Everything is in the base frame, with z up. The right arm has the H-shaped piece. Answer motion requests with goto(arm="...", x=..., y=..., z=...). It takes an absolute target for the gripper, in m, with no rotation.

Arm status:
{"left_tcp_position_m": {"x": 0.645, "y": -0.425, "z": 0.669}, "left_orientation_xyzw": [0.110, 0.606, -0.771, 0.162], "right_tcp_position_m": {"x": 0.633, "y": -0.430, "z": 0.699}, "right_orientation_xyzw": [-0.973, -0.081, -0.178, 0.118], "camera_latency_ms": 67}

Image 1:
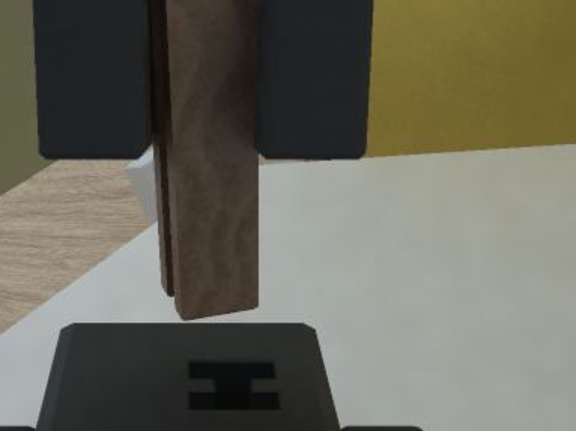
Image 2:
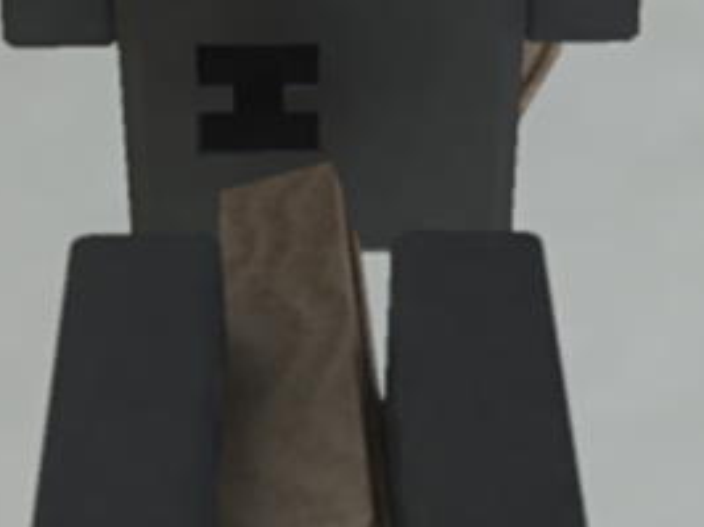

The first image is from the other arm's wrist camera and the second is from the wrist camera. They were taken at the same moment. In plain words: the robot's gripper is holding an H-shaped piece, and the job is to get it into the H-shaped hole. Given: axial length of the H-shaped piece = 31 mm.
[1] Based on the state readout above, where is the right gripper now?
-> {"x": 0.633, "y": -0.430, "z": 0.699}
